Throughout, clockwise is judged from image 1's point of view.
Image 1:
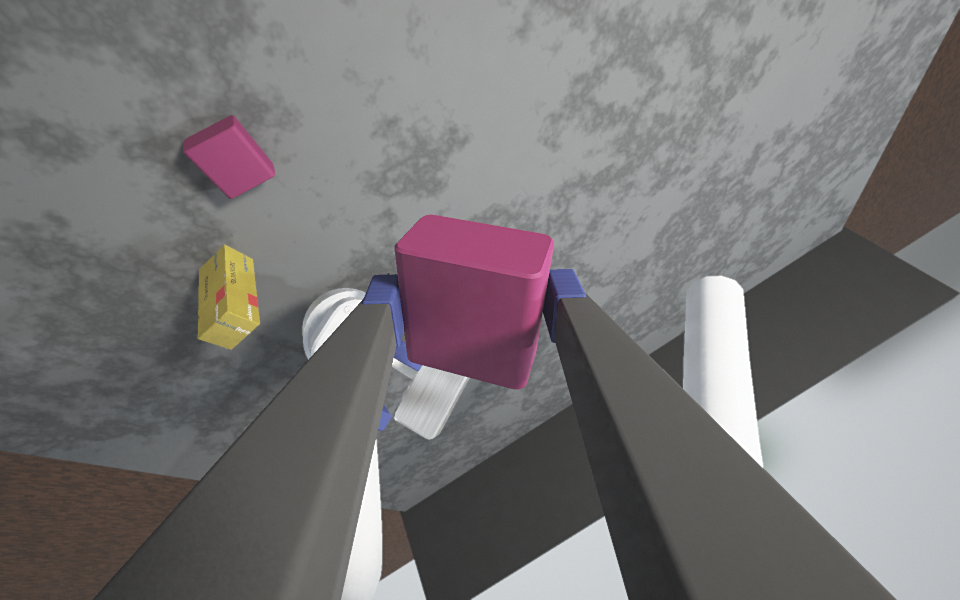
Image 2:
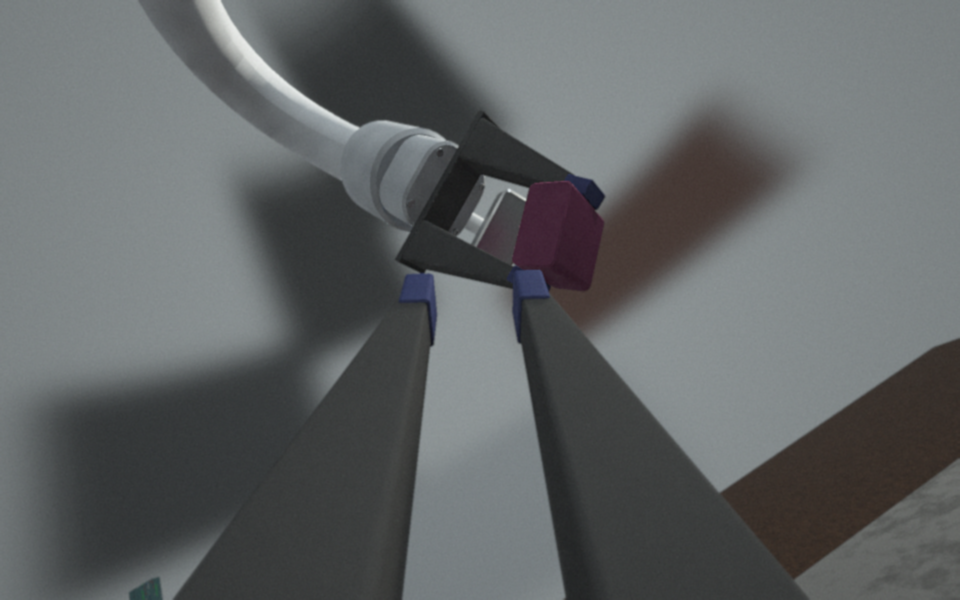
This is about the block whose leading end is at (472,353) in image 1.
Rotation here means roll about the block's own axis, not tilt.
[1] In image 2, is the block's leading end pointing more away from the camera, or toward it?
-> toward
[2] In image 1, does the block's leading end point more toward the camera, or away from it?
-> away
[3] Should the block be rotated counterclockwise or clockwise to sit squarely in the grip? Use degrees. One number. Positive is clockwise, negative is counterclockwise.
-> -19
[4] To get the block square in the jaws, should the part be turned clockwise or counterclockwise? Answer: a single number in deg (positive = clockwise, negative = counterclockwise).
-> -19
